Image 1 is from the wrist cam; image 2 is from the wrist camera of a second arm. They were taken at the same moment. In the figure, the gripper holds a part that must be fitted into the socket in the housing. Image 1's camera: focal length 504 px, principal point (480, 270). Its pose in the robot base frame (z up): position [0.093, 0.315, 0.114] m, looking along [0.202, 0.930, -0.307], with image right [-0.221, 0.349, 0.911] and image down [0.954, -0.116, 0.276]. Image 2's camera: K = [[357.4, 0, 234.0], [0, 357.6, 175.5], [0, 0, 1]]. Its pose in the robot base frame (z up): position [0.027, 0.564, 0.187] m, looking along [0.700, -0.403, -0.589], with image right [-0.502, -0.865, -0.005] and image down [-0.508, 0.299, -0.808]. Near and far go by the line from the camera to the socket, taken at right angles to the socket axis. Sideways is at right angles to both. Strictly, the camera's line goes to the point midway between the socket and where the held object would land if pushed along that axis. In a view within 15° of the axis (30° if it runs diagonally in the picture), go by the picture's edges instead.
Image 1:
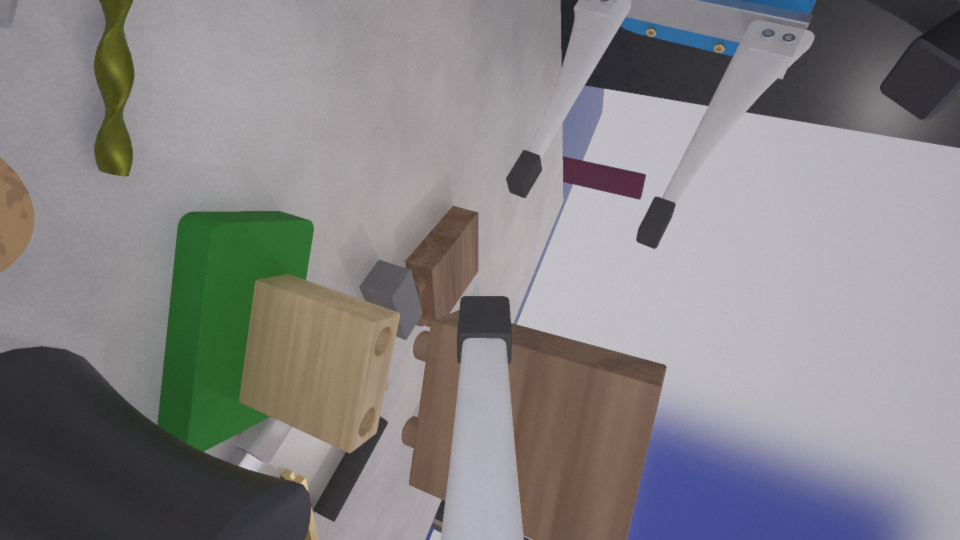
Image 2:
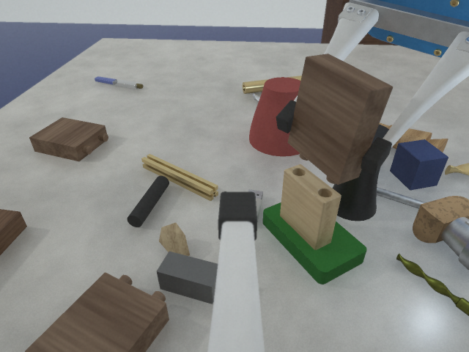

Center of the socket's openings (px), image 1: (375, 382)
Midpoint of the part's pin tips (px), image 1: (413, 387)
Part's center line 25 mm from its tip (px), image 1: (497, 417)
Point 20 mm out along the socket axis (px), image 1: (438, 408)
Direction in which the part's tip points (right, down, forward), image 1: [-0.90, -0.21, 0.38]
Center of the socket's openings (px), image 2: (311, 181)
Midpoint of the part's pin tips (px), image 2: (318, 168)
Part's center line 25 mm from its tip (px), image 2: (328, 132)
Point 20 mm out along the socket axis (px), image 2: (315, 154)
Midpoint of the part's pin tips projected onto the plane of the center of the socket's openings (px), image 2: (316, 184)
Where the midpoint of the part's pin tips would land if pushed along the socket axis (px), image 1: (376, 372)
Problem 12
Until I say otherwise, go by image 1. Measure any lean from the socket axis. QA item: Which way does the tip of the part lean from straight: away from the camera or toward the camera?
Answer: The tip leans 5° away from the camera.
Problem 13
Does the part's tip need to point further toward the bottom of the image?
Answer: No
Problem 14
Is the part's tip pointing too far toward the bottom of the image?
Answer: Yes
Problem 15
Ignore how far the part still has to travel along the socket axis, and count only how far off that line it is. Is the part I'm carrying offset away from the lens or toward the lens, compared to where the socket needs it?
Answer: It's offset toward the lens.
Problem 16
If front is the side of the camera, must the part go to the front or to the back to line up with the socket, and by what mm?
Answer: To the back, 2.3 mm.
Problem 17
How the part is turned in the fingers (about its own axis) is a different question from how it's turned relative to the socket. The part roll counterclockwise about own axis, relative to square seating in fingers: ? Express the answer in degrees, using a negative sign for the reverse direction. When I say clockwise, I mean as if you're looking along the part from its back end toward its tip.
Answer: -19
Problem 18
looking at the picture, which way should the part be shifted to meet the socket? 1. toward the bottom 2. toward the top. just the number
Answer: 1
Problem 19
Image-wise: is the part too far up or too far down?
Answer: Too far up
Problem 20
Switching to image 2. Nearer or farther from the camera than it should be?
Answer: nearer
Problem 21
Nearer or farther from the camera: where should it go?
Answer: farther
